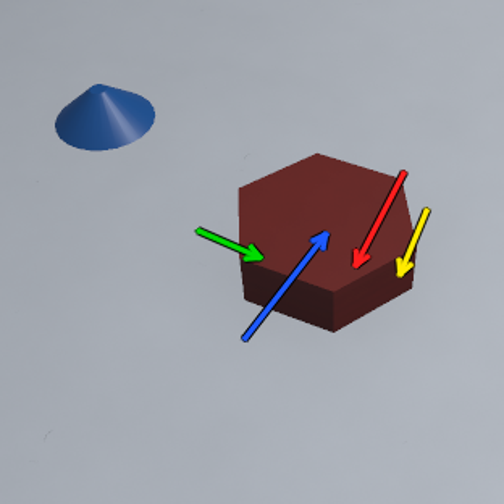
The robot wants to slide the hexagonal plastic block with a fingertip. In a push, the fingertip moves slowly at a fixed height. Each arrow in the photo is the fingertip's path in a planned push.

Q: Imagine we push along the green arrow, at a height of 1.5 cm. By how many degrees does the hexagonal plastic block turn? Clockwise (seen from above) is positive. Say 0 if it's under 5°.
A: -14
